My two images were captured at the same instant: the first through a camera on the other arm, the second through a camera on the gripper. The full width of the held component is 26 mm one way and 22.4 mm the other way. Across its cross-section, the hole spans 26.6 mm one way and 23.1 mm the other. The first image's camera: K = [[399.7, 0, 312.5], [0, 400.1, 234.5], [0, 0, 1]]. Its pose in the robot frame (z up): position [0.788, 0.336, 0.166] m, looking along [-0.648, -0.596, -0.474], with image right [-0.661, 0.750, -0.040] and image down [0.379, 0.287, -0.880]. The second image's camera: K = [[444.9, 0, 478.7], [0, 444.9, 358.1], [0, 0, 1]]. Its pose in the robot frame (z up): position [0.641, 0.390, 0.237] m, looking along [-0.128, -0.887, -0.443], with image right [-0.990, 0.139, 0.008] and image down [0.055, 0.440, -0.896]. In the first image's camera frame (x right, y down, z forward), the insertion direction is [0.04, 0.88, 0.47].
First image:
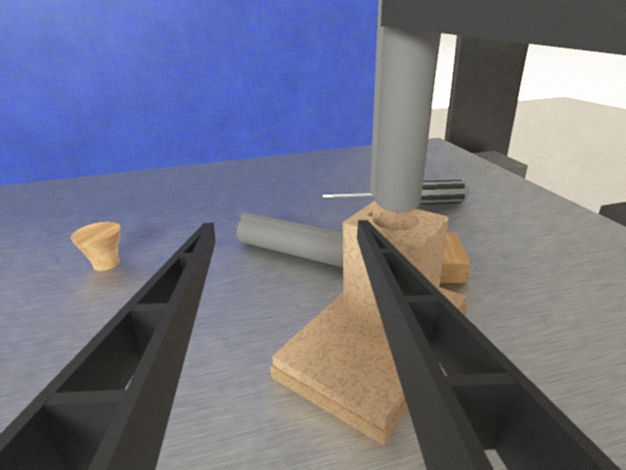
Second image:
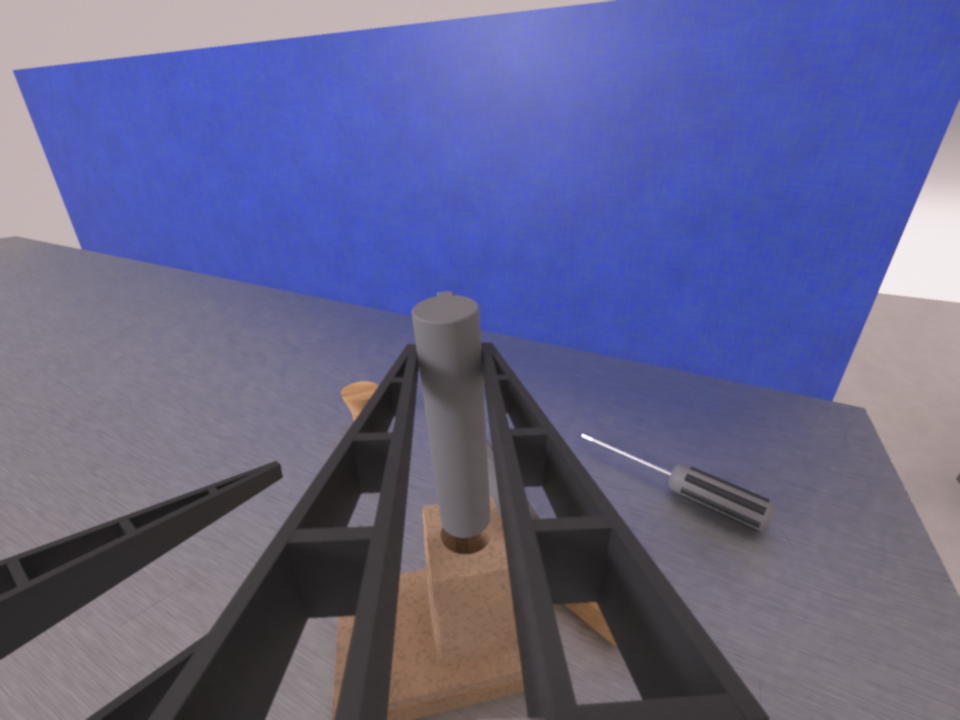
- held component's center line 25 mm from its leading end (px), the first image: (401, 153)
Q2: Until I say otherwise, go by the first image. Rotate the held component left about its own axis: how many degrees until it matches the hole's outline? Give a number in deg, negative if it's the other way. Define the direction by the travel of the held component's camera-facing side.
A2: -9
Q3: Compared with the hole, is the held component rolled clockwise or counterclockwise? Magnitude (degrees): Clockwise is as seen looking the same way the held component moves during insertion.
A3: 9 deg clockwise
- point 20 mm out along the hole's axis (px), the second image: (465, 500)
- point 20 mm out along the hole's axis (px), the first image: (398, 182)
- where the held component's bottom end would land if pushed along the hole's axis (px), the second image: (465, 534)
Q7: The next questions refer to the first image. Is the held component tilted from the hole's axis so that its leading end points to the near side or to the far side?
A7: far side
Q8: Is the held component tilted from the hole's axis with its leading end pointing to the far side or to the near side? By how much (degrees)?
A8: 5 deg to the far side
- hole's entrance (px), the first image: (395, 219)
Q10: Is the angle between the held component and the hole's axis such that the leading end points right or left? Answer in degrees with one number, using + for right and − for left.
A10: -1
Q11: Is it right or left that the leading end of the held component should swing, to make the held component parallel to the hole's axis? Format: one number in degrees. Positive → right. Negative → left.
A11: 1
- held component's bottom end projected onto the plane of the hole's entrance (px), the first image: (396, 219)
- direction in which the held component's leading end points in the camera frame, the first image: [0.04, 0.83, 0.55]
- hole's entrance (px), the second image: (465, 533)
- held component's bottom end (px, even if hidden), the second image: (465, 517)
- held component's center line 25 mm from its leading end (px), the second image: (461, 476)
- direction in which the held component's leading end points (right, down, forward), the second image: [0.05, 0.86, 0.50]
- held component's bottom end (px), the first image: (397, 201)
